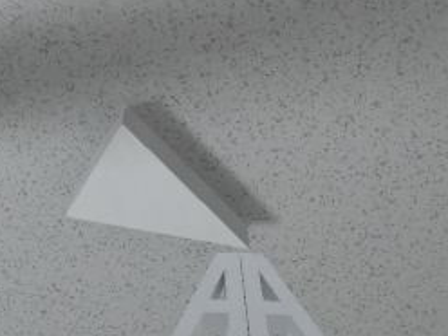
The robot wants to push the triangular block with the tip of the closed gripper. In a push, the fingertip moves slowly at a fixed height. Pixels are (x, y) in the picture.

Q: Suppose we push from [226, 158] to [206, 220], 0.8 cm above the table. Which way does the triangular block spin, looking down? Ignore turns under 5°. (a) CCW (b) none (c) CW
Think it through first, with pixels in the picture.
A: In the picture, it goes mostly down.
The center of mass is at [148, 186].
The push's line passes right of the center of mass.
Pushing down, right of the center of mass, turns it clockwise.
Answer: c
